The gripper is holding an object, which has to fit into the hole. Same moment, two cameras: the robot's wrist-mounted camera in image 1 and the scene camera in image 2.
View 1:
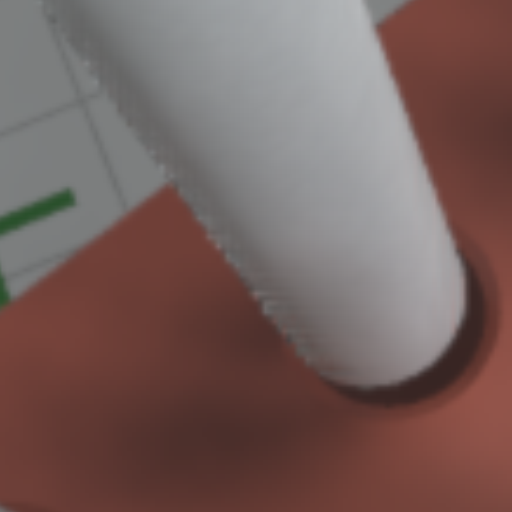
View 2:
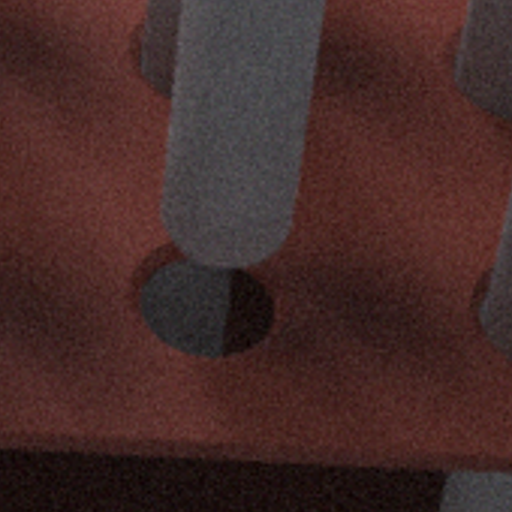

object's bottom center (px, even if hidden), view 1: [372, 298]
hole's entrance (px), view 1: [390, 311]
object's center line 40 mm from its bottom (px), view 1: [239, 48]
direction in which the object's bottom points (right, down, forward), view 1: [-0.01, 0.27, 0.96]
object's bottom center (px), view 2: [224, 223]
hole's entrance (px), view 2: [208, 297]
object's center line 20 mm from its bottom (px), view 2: [248, 41]
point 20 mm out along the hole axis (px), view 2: [229, 124]
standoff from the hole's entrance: 8 mm
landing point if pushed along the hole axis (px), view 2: [216, 288]
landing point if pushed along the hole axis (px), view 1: [390, 331]
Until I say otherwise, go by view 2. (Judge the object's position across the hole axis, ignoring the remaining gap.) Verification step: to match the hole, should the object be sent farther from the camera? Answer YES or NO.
NO
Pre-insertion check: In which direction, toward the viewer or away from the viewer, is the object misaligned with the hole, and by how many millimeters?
Away from the viewer, 1 mm
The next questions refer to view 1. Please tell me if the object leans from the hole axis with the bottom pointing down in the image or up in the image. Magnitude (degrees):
0 degrees
